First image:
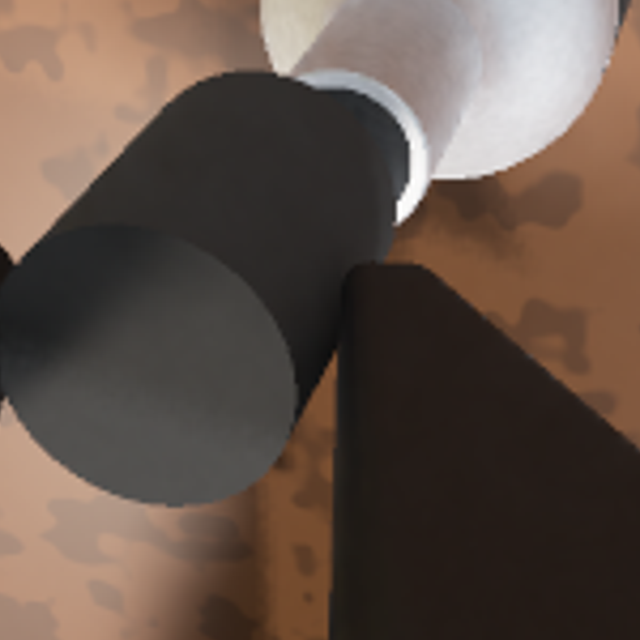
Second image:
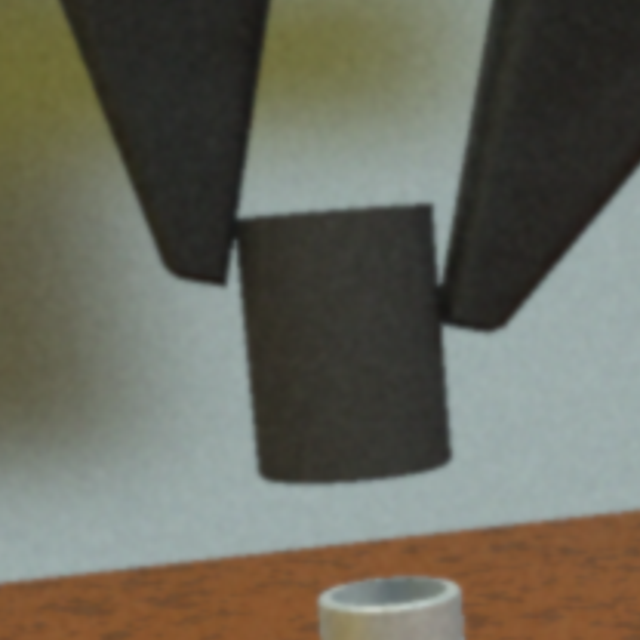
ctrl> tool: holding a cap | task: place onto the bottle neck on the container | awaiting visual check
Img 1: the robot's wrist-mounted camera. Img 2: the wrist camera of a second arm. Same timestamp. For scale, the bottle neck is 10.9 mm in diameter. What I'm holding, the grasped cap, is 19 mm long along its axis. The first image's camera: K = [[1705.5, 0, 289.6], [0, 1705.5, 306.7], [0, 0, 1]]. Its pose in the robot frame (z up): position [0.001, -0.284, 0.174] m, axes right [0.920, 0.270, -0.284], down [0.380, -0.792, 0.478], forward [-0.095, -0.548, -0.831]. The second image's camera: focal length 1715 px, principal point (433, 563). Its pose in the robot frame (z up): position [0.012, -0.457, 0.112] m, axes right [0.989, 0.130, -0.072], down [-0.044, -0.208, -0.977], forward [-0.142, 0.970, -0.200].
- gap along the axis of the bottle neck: 9.3 mm
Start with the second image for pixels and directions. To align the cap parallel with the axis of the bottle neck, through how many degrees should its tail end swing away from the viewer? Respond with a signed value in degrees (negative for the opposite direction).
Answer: -1
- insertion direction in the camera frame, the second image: [0.07, 0.98, 0.20]
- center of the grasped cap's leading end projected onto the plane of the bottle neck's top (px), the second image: (365, 589)
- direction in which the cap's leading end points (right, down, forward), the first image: [0.29, -0.47, 0.84]
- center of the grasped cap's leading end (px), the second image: (355, 469)
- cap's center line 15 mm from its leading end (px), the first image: (171, 327)
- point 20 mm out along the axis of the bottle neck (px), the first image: (234, 320)
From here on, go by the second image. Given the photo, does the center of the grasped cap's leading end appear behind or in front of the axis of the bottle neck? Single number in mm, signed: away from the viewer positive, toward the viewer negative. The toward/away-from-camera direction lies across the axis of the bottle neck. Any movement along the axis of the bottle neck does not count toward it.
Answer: 1.4
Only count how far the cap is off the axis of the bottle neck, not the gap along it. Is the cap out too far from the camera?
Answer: Yes
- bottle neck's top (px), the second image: (388, 592)
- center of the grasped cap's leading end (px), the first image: (266, 196)
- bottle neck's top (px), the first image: (339, 157)
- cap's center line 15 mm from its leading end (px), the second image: (338, 268)
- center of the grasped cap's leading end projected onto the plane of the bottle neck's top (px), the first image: (313, 128)
